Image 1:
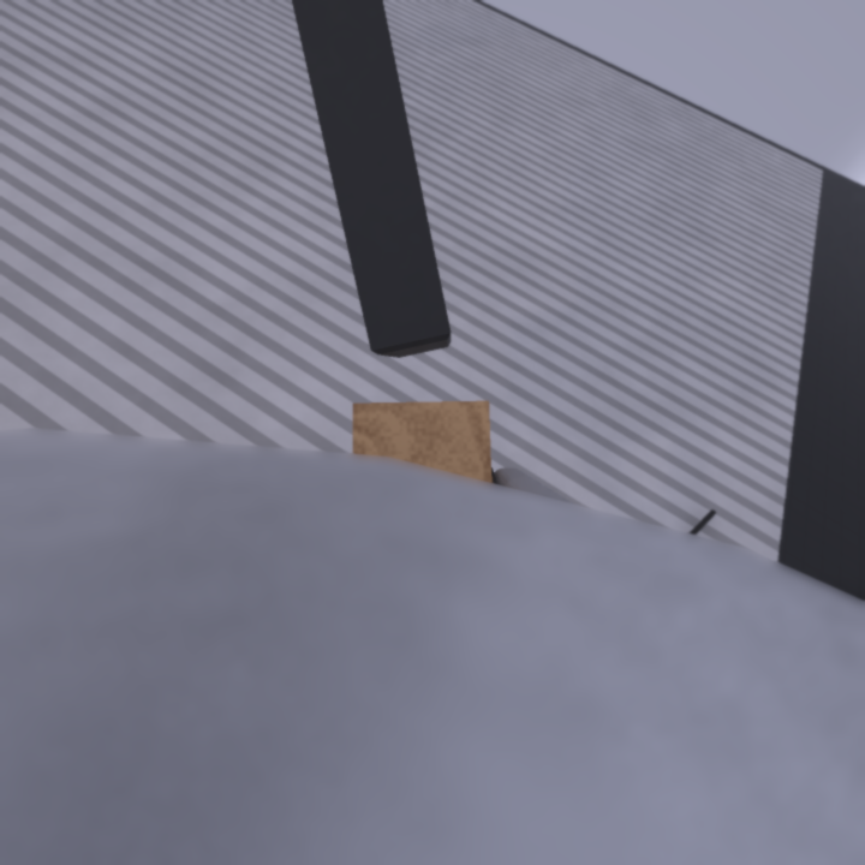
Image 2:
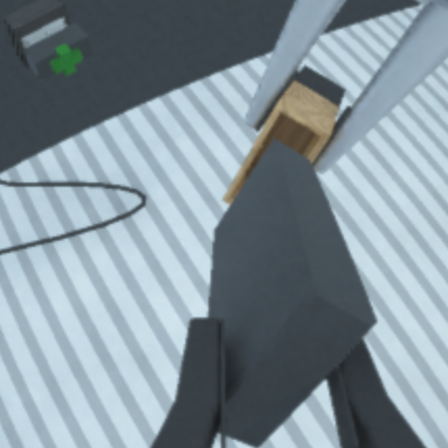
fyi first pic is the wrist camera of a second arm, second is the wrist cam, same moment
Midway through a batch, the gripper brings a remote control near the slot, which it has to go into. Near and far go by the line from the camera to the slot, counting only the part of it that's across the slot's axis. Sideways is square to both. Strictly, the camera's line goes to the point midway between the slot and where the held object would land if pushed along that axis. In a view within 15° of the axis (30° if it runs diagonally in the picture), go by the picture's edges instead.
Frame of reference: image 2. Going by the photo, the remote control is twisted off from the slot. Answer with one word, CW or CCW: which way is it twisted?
CW
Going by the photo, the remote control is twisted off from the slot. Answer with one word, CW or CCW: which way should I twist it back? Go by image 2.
CCW
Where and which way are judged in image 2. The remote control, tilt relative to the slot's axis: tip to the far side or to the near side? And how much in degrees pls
13° to the far side
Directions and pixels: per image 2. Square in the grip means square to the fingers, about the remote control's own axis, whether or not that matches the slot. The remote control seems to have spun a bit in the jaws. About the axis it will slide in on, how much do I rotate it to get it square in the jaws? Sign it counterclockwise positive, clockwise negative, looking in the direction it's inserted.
30°
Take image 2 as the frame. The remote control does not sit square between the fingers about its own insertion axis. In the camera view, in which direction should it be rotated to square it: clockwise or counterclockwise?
Counterclockwise
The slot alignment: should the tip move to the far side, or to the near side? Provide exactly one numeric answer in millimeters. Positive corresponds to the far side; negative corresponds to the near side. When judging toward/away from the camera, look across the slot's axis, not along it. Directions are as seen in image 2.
-3.0
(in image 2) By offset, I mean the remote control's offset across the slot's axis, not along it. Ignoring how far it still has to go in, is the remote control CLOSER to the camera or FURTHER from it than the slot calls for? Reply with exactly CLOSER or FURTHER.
FURTHER
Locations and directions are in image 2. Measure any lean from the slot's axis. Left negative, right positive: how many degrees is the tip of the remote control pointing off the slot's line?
-12°
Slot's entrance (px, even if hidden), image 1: [422, 421]
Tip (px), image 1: [418, 350]
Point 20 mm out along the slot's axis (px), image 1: [420, 339]
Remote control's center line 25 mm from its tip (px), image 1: [396, 246]
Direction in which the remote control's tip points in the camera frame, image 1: [0.21, 0.97, 0.12]
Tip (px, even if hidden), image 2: [260, 194]
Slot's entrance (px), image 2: [272, 169]
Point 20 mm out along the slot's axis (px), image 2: [261, 190]
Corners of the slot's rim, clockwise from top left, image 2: [279, 113], [320, 137], [266, 220], [229, 199]
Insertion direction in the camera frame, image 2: [0.30, -0.61, 0.73]
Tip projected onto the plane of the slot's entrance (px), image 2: [270, 175]
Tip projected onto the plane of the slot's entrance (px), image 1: [420, 423]
